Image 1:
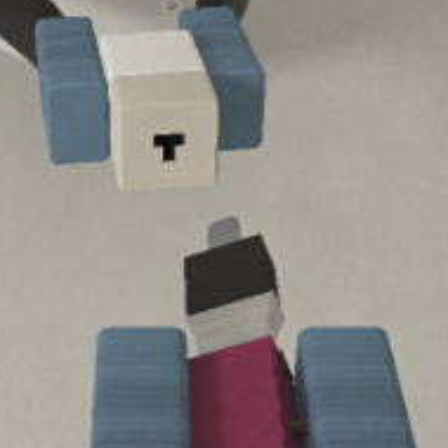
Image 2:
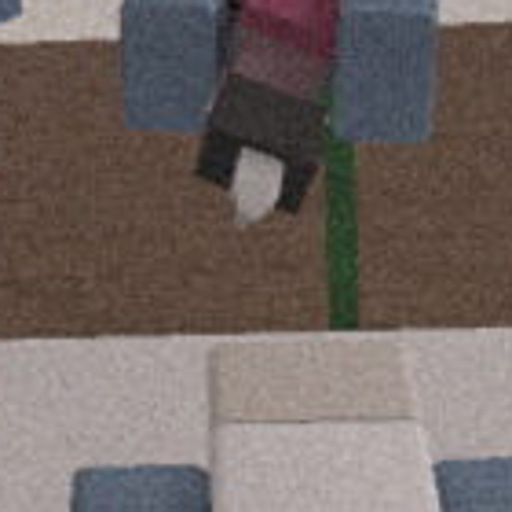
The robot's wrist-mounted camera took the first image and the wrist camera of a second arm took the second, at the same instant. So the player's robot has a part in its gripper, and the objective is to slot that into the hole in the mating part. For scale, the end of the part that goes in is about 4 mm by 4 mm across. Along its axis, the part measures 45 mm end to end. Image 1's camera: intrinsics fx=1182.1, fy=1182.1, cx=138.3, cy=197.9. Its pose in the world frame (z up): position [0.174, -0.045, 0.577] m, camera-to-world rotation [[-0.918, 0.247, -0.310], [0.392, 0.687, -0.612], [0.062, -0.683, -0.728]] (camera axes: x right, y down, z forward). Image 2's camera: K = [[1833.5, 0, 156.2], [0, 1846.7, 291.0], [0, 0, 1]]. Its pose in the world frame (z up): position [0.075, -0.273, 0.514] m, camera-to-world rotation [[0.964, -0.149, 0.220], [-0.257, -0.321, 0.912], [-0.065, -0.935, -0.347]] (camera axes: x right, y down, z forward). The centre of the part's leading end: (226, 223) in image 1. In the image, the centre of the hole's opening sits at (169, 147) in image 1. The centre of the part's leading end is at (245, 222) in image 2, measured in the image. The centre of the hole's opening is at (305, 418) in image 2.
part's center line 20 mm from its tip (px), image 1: (234, 323)
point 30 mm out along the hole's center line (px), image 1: (207, 269)
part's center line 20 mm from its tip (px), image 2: (268, 108)
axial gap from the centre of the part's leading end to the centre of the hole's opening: 23.7 mm
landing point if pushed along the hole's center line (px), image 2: (258, 393)
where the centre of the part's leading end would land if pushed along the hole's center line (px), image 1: (193, 131)

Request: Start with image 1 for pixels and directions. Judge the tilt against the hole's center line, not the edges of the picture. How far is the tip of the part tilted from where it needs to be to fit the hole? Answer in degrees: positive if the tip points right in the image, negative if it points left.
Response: +8°

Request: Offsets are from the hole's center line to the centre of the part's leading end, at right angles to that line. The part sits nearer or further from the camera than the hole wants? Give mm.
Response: Nearer, 1.3 mm.

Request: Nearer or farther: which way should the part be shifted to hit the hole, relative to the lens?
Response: Farther

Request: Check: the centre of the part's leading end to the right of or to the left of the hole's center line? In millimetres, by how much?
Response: right, 4.1 mm

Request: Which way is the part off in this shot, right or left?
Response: It's off to the right.

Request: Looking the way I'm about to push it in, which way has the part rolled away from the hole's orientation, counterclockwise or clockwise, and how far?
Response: Counterclockwise, 21°.
